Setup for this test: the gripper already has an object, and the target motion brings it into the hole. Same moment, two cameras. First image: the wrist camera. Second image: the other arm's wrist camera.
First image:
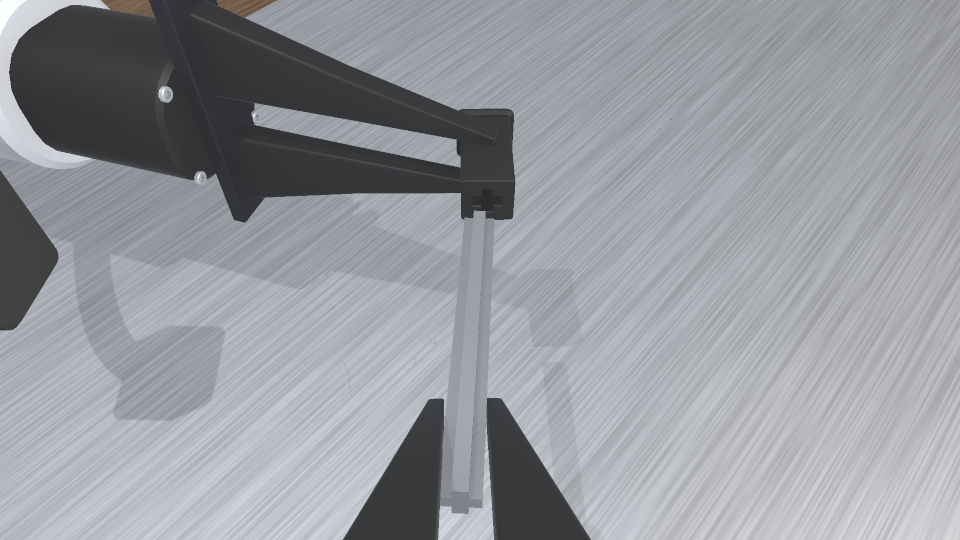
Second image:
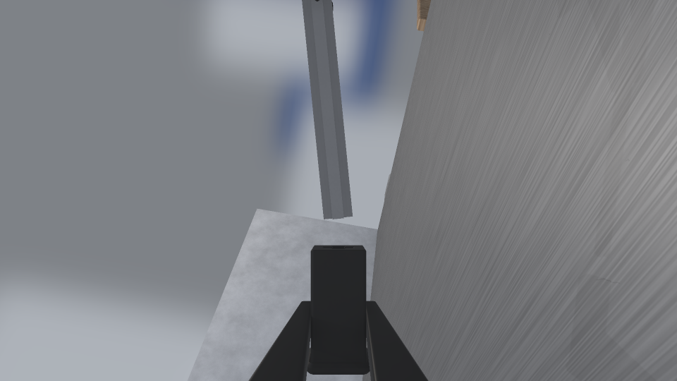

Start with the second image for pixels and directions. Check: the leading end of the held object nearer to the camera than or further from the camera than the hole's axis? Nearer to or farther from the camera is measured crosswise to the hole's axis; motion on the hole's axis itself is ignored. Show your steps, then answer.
The second image: leading end at [338, 217], hole at [338, 247]
The first image: leading end at [479, 222], hole at [487, 201]
Let g be the gap along the axis, d the offset away from the second image's camera, and s the offset to the right in the second image
s ≈ -0.1 mm
In the second image it looks 9.0 mm out along the axis: 1.0 g + 0.09 d = 9.0
In the first image it looks -2.7 mm across the axis (right is positive): 1.0 d - 0.05 s = -2.7
Solving: g = 9.2 mm, d = -2.7 mm
So: Nearer
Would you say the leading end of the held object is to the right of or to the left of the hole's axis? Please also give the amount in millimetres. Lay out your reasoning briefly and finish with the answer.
Leading end at [338, 217], hole at [338, 247]
Gap along the axis ≈ 9.3 mm
Pushed straight in, it lands at [338, 248]
Its miss has a component of 0.2 px to the left
Scale that way ≈ 3.28 px/mm
Offset = 0.2 / 3.28 = 0.1 mm
So: Left, 0.1 mm
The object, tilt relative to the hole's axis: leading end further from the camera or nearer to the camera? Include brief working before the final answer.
Leading end at [338, 217]
50 mm back along its center line: [321, 51]
If it were straight, that would be at [338, 54]
The difference has a component of 3.7 px nearer to the camera
At about 1.13 px/mm, that's 3.7 / 1.13 = 3.3 mm
Its tail end leans asin(3.3 / 50) = 4° that way, so its leading end points further from the camera
So: Further
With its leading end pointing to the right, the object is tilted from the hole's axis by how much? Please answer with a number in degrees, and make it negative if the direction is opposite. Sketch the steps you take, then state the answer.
Leading end at [338, 217]
50 mm back along its center line: [321, 51]
If it were straight, that would be at [338, 54]
The difference has a component of 16.2 px to the left
At about 3.3 px/mm, that's 16.2 / 3.3 = 4.9 mm
Its tail end leans asin(4.9 / 50) = 6° that way, so its leading end points to the right
So: 6
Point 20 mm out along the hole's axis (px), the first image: [489, 249]
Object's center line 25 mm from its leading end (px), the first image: [475, 281]
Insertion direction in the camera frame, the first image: [-0.02, -0.75, 0.66]
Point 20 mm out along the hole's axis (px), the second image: [338, 182]
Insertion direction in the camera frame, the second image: [0.00, 1.00, -0.03]
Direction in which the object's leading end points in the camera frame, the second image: [0.10, 0.99, 0.03]
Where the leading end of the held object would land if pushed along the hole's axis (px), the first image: [478, 201]
